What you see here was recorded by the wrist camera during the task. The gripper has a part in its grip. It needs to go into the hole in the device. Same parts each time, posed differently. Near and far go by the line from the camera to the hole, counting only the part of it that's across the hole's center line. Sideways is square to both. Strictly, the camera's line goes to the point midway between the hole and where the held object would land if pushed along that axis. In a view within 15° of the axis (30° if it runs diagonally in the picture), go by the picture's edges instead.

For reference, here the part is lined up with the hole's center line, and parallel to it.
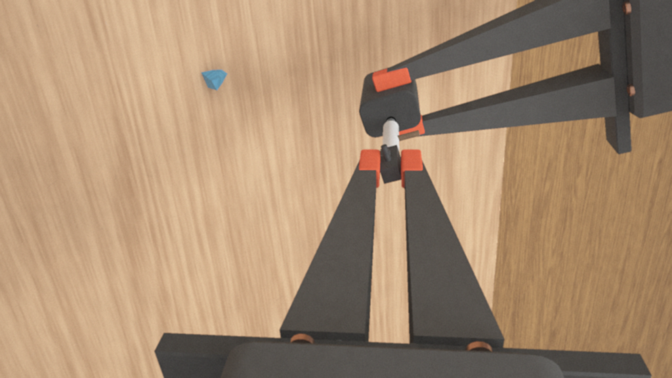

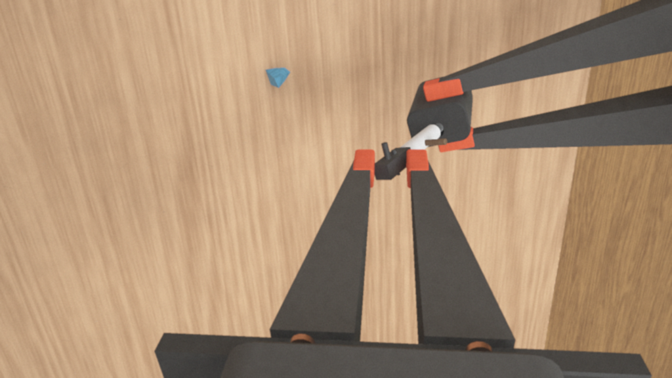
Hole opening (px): (438, 131)
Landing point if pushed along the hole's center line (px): (439, 125)

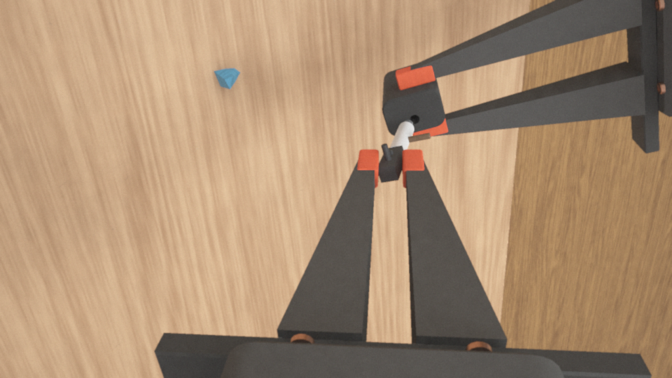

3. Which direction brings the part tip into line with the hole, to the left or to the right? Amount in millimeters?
2.9 mm right
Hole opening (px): (414, 119)
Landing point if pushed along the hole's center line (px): (408, 123)

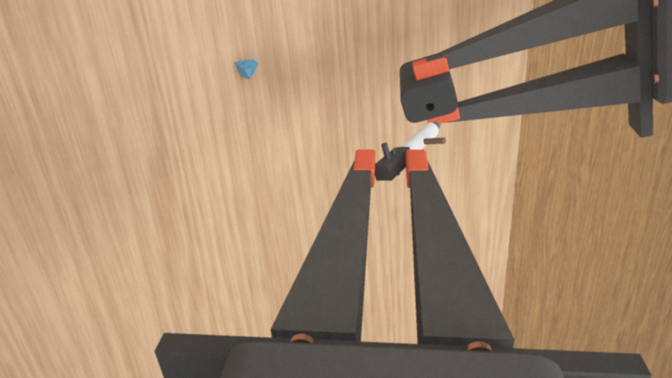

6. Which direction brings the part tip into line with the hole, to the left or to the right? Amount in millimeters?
1.6 mm left
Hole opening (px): (430, 107)
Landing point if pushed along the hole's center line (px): (432, 100)

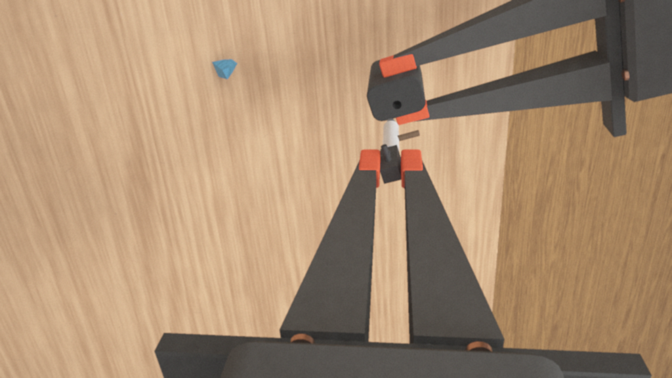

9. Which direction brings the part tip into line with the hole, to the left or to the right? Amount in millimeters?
2.7 mm right
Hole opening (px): (397, 104)
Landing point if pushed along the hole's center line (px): (391, 108)

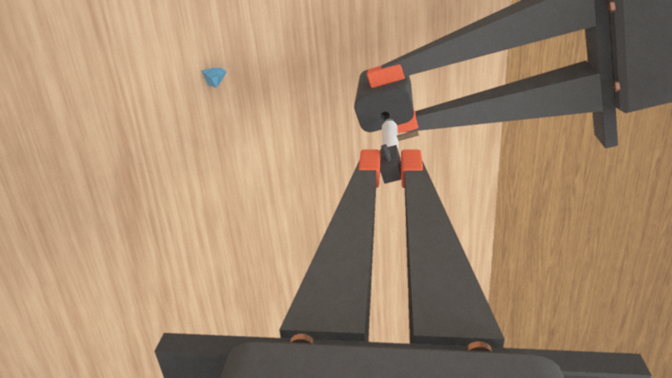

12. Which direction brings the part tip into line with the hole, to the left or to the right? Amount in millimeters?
2.0 mm left
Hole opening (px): (385, 115)
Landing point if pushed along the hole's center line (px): (389, 114)

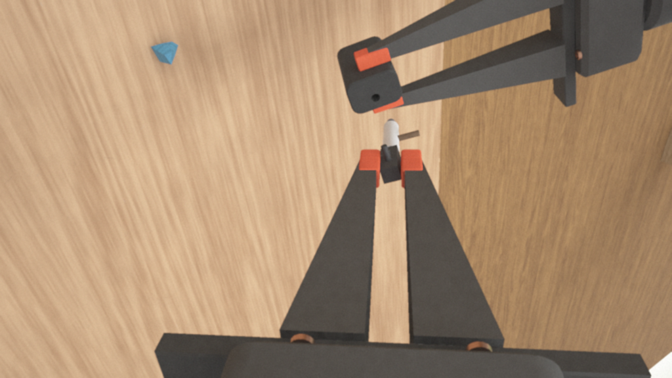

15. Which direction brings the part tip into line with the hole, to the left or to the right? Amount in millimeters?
2.9 mm left
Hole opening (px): (375, 97)
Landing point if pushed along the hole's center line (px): (380, 94)

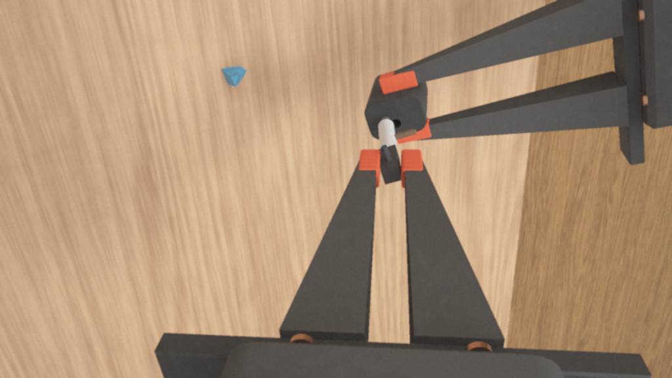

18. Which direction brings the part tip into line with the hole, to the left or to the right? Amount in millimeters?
5.0 mm right
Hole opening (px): (396, 123)
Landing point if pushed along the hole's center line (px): (385, 119)
